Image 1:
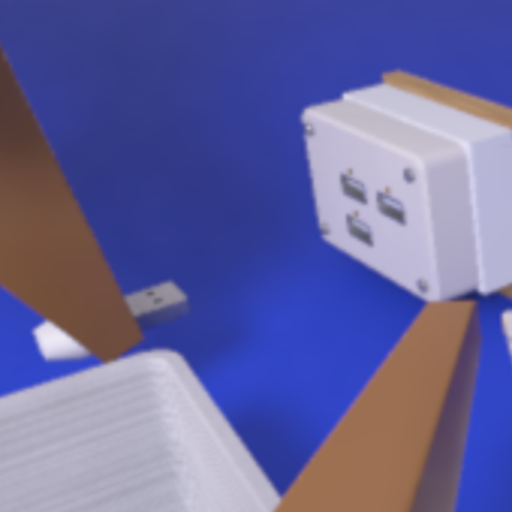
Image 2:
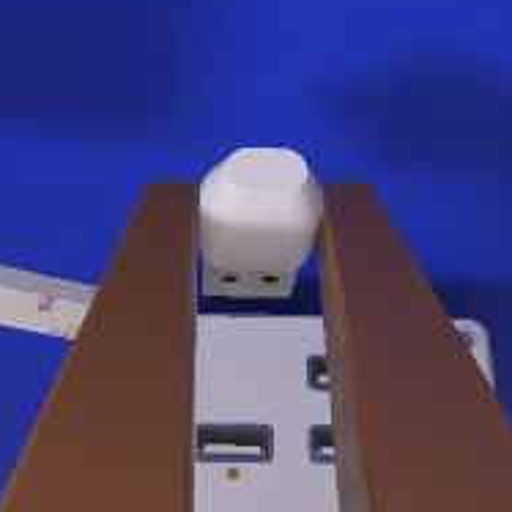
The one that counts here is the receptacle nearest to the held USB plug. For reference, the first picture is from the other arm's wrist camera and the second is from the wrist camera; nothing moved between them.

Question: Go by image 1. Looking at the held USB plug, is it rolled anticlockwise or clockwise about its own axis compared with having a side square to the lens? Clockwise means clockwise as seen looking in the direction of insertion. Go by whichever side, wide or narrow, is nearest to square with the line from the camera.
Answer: Clockwise
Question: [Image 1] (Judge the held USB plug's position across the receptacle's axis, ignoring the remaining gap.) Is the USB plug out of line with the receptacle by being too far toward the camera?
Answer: No
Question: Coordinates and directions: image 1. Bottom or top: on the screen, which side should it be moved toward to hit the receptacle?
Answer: top
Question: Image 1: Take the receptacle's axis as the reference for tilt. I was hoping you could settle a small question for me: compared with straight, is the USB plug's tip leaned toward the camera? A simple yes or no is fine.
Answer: Yes
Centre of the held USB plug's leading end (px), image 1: [181, 297]
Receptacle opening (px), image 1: [390, 208]
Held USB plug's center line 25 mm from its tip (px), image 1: [65, 337]
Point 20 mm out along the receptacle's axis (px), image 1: [321, 230]
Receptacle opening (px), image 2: [232, 442]
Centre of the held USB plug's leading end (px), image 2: [246, 282]
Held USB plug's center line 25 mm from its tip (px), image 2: [263, 190]
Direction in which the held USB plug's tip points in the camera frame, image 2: [-0.06, 0.60, 0.80]
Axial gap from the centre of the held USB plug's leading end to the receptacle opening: 55.9 mm
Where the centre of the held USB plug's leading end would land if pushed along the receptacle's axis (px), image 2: [238, 410]
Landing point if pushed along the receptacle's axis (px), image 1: [391, 226]
